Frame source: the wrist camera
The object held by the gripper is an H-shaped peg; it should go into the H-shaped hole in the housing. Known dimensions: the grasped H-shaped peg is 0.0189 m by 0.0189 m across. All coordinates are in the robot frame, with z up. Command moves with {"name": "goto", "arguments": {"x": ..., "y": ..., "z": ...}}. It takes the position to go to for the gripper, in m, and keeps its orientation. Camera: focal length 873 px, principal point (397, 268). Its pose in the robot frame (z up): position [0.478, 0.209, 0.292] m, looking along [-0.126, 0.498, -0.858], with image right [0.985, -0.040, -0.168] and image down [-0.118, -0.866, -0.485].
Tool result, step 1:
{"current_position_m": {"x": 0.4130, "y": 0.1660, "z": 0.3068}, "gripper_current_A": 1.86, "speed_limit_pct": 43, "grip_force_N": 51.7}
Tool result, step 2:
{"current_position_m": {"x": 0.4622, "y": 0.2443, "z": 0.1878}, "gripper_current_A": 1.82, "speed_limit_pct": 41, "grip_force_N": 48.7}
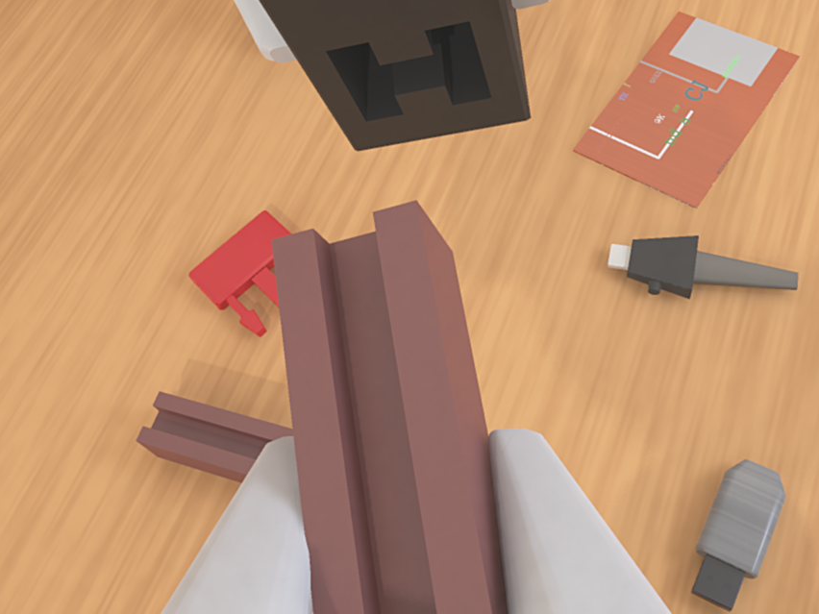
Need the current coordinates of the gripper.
{"x": 0.4622, "y": 0.2443, "z": 0.1878}
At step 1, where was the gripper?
{"x": 0.4130, "y": 0.1660, "z": 0.3068}
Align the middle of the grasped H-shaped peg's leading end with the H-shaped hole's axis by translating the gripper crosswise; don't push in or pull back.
{"name": "goto", "arguments": {"x": 0.4702, "y": 0.2442, "z": 0.1886}}
